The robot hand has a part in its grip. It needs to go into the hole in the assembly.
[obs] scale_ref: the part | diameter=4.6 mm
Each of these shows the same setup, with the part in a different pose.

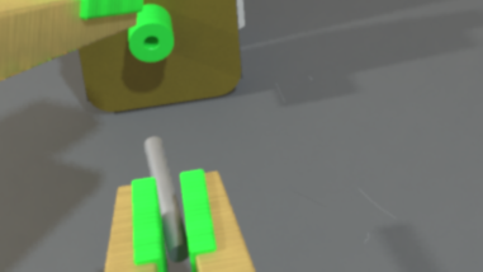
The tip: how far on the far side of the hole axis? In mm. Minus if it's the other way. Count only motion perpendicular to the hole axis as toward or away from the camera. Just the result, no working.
-3.5
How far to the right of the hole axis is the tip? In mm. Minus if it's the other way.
-1.8

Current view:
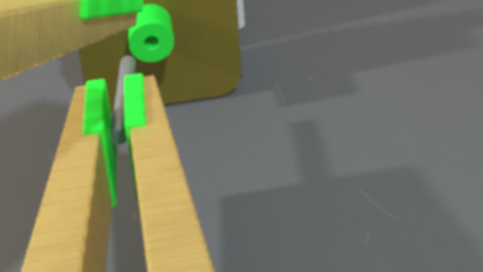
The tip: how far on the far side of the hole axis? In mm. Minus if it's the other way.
0.6
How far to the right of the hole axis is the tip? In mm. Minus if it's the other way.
-7.6

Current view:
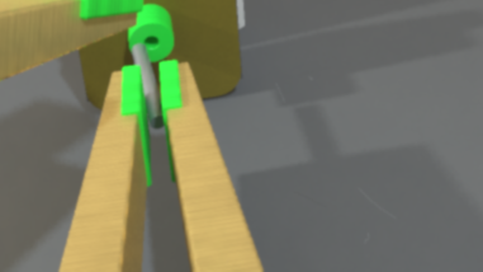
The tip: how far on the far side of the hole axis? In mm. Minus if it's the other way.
0.8
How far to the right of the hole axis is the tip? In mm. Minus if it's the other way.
-4.1

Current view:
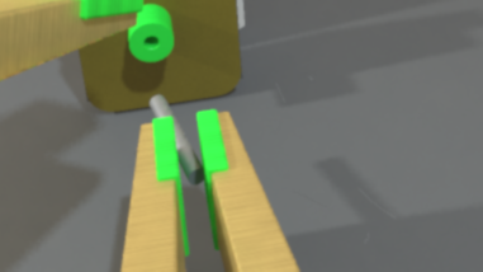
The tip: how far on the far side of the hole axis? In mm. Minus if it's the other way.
3.3
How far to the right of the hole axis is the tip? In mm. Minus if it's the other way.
0.2

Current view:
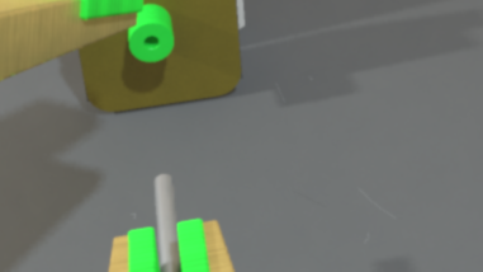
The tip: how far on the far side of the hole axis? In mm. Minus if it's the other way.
0.0
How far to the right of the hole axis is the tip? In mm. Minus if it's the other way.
0.0

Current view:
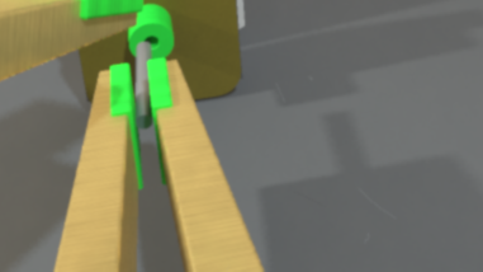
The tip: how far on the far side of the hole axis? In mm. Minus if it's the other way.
-3.2
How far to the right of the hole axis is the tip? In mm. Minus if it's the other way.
-2.4
